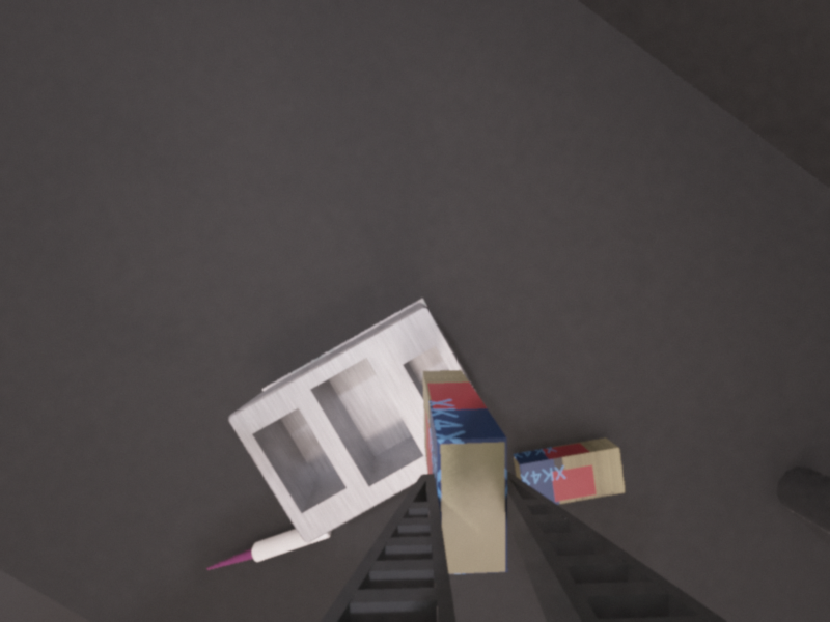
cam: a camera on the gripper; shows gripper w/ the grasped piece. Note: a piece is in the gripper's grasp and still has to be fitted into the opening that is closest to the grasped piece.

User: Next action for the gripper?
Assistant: Roll the piece 28° counterclockwise, as seen from its rear end. Then slide it straight in.
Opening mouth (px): [435, 384]
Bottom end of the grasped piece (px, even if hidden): [442, 407]
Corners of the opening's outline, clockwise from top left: [402, 364], [435, 345], [468, 404], [436, 422]
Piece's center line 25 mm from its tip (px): [447, 425]
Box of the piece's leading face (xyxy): [424, 371, 460, 443]
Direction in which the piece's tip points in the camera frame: [-0.03, -0.06, 1.00]
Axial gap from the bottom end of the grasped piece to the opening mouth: 49.7 mm
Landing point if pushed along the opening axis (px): [434, 382]
